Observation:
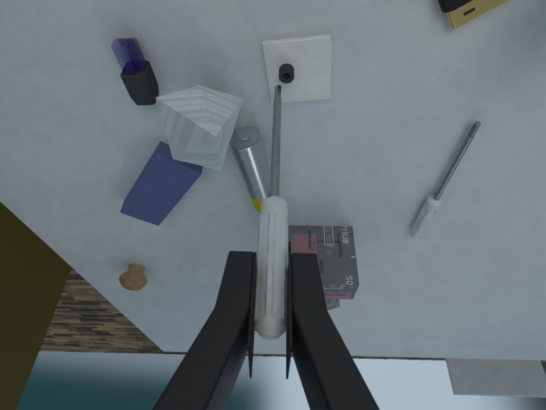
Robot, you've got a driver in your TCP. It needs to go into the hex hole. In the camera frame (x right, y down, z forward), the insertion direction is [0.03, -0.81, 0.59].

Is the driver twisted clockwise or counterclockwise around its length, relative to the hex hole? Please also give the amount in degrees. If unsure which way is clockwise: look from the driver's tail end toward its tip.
Hard to tell from this view: somewhere between 29° clockwise and 7° counterclockwise. A closer look or another angle would help.
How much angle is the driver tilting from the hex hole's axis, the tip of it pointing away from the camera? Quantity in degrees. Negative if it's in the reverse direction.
0
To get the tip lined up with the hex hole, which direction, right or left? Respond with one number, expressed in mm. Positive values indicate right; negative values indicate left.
+4
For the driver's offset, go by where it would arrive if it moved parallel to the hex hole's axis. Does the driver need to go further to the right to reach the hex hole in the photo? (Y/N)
Y
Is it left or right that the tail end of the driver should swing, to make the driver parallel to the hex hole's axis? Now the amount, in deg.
0°
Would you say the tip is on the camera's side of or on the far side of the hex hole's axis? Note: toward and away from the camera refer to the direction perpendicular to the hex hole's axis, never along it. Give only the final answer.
far side
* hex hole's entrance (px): (286, 76)
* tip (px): (277, 87)
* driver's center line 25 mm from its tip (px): (277, 118)
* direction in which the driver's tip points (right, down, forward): [0.03, -0.81, 0.59]
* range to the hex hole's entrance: 20.5 cm
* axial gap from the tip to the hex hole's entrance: 3 mm
